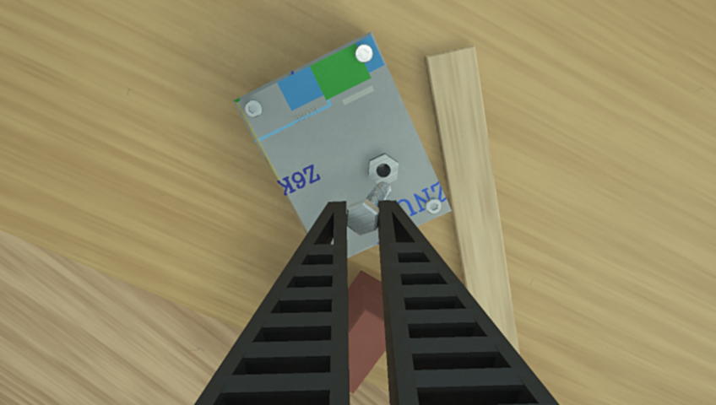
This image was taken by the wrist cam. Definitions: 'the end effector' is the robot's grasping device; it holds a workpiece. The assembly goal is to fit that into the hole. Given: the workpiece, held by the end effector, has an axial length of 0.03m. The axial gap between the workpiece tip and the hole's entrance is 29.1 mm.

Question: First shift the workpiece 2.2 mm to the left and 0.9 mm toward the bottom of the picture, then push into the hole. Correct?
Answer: Not yet. That move goes the wrong way. Tilt the workpiece's tail end 14° to the right, pivoting on its tip. Shift the workpiece 2.2 mm to the right and 0.9 mm toward the bottom of the picture. Then push it straight in.
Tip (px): [383, 189]
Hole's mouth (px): [383, 170]
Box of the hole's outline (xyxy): [376, 163, 390, 177]
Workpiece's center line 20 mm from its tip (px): [369, 207]
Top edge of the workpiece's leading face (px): [383, 181]
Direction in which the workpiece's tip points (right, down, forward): [0.23, -0.28, 0.93]
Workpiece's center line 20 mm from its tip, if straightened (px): [388, 208]
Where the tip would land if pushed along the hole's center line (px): [377, 168]
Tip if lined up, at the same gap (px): [390, 191]
